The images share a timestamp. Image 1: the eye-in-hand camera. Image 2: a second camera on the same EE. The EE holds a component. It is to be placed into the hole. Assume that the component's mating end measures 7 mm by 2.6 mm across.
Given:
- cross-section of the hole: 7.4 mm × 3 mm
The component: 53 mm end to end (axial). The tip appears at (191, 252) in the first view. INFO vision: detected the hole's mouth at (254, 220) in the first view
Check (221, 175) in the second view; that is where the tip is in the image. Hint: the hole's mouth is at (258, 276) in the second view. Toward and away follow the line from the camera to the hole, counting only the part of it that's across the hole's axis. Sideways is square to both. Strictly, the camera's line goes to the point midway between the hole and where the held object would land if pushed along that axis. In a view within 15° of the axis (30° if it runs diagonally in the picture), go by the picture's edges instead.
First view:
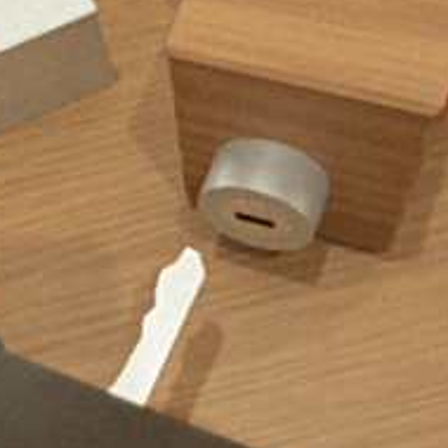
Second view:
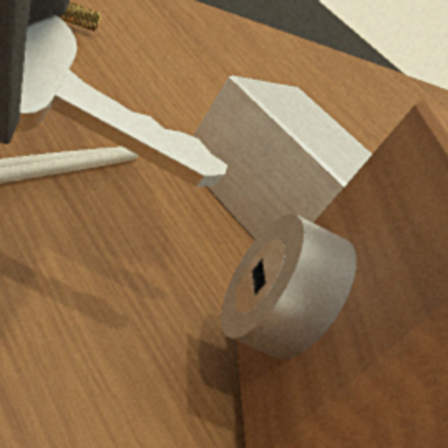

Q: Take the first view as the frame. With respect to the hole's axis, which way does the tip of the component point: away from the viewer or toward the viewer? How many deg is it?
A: toward, 1°
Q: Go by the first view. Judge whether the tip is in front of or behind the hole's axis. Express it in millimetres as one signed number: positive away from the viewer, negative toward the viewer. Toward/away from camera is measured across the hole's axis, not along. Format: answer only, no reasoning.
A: -8.0
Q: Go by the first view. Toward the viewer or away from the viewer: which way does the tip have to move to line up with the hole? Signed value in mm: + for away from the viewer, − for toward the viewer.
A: 8.0
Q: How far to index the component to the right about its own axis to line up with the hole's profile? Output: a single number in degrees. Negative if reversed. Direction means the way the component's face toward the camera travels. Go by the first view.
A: -17
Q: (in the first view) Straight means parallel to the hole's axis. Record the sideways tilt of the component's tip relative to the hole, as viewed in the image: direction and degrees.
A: Right, 5°
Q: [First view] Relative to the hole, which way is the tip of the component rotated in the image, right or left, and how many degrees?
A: Right, 5 degrees
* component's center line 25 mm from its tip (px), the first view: (129, 382)
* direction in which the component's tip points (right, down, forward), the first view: [0.42, -0.89, 0.17]
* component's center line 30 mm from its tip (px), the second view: (53, 83)
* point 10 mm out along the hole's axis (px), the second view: (206, 252)
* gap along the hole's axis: 13.2 mm
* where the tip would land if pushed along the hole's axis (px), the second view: (291, 210)
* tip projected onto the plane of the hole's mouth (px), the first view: (216, 184)
